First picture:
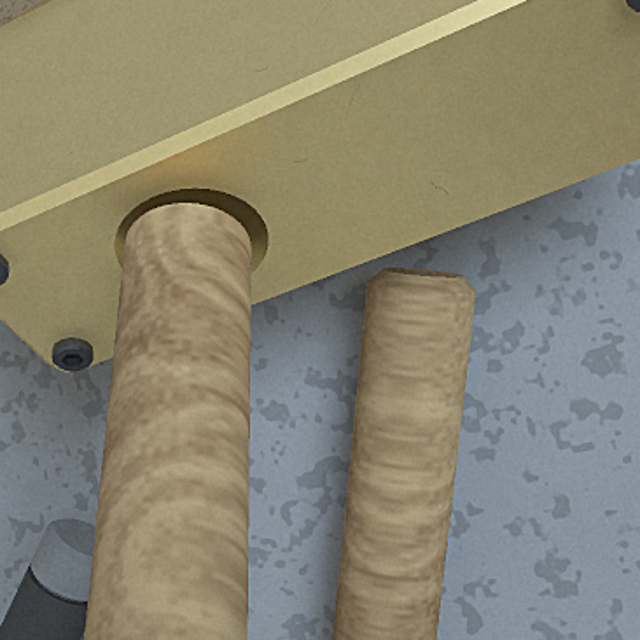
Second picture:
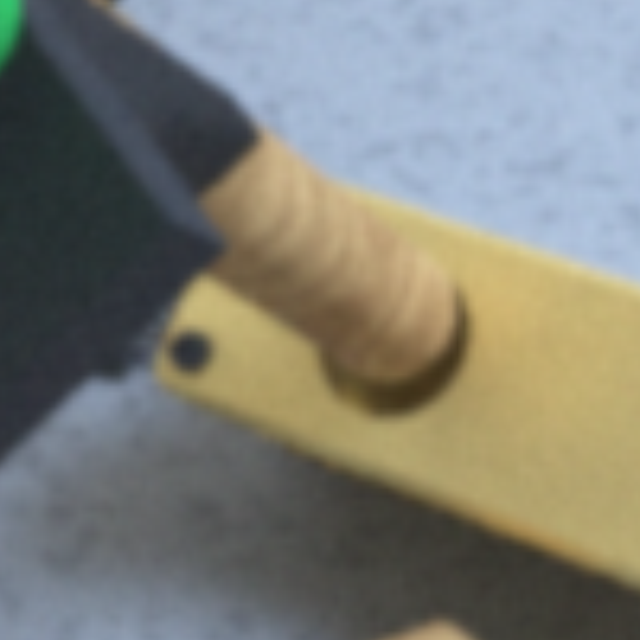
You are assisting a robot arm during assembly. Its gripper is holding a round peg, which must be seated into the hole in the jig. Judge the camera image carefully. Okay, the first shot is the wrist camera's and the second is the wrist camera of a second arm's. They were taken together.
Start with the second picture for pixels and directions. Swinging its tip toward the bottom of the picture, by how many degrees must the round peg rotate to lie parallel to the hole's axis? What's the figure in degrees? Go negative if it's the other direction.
-4
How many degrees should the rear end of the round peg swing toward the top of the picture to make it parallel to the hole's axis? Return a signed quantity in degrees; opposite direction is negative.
-4
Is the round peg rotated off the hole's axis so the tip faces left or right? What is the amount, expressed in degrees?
3° right
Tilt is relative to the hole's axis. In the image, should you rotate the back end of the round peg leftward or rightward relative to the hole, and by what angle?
Rightward, 3°
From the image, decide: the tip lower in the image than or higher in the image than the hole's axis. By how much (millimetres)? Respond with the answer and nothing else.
1.6 mm higher
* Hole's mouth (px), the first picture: [191, 244]
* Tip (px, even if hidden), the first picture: [188, 237]
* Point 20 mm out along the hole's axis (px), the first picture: [200, 374]
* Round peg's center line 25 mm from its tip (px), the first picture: [179, 403]
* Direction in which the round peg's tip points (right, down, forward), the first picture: [0.04, -0.78, 0.62]
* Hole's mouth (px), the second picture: [393, 337]
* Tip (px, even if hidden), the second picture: [402, 322]
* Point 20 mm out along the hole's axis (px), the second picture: [318, 291]
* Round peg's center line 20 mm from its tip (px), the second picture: [319, 263]
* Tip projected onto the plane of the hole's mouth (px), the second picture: [404, 323]
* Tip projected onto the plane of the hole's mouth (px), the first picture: [188, 233]
